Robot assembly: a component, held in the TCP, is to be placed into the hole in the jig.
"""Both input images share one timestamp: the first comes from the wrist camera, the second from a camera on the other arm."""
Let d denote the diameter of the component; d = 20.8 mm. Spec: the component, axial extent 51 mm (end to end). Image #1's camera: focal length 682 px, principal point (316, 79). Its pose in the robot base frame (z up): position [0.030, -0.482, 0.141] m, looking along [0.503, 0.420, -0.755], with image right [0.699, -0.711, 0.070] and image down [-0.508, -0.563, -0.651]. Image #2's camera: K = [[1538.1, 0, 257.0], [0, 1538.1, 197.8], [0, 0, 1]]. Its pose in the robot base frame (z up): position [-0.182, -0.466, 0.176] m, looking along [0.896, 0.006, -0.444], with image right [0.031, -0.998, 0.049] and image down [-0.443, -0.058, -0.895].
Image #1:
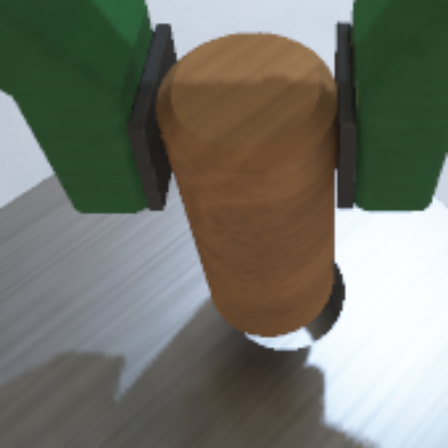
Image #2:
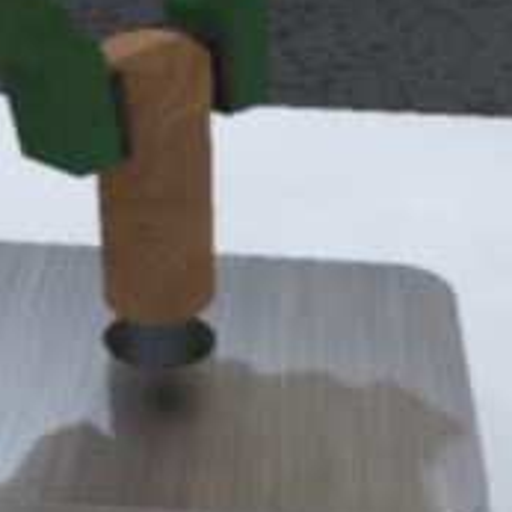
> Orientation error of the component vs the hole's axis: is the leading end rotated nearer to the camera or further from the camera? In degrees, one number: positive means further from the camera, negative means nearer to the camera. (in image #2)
3.1
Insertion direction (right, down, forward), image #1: [-0.07, 0.65, 0.76]
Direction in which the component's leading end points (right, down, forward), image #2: [0.01, 0.87, 0.49]
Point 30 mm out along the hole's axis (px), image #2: (163, 198)
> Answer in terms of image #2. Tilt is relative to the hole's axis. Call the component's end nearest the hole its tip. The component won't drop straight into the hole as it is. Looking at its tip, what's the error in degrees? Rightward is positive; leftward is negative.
+3.3°
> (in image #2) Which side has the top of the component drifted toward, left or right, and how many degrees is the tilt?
Left, 3.3°
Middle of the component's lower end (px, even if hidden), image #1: (272, 280)
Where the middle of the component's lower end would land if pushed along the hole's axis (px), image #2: (159, 349)
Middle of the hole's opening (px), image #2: (159, 338)
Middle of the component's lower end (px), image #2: (160, 301)
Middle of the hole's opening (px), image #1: (286, 289)
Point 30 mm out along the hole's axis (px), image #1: (293, 205)
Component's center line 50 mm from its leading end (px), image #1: (246, 92)
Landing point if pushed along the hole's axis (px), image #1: (270, 304)
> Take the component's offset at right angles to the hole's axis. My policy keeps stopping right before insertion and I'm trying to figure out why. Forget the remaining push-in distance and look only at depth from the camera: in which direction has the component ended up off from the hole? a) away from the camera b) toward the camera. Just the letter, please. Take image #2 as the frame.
b
